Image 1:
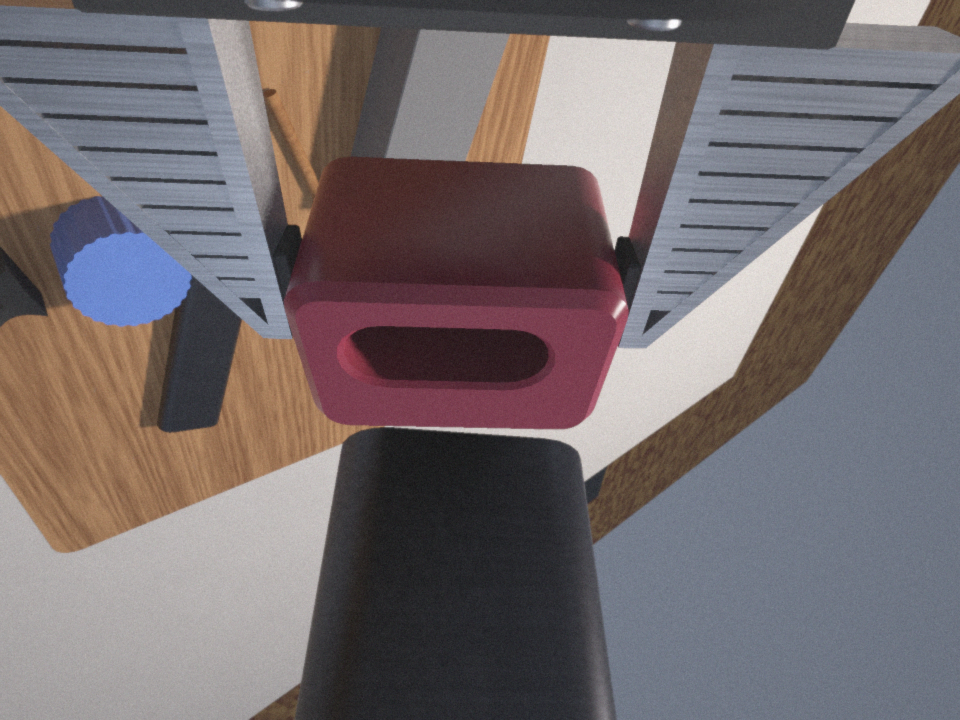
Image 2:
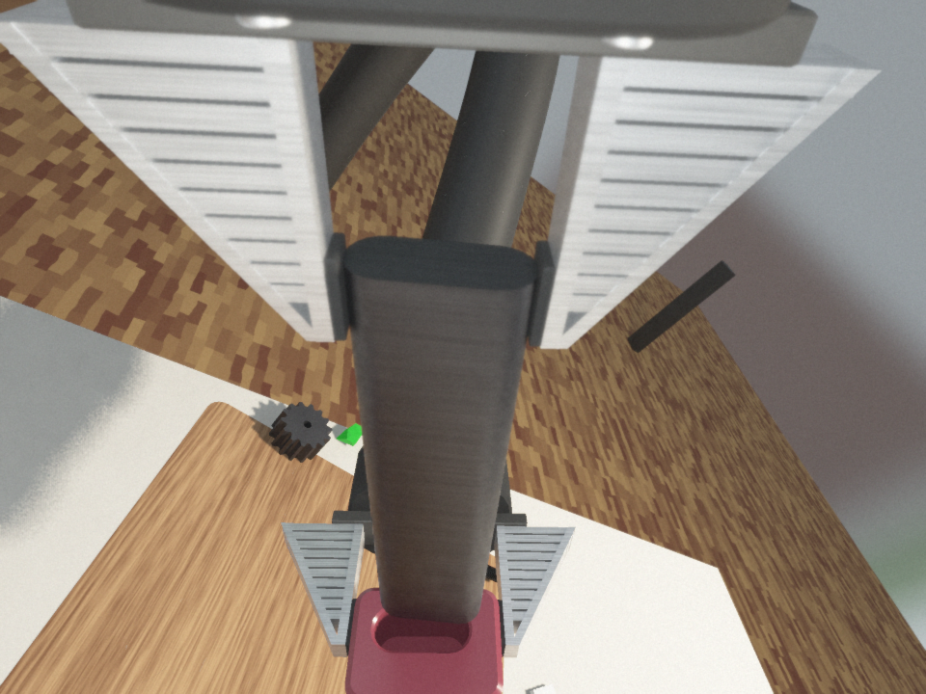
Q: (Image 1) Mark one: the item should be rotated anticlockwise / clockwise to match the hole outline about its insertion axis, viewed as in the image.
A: anticlockwise

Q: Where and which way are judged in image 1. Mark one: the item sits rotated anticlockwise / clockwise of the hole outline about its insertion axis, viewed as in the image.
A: clockwise

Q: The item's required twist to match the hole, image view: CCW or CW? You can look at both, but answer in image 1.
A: CCW

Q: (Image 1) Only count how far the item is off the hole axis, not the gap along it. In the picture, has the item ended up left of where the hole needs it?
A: No

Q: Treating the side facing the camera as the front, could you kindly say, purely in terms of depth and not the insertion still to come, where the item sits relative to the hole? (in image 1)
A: In front of it

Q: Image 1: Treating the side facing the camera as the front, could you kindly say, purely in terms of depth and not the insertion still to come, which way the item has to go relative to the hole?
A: Toward the back

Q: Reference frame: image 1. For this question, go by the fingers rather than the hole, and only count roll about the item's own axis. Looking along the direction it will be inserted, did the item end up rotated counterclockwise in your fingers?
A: No
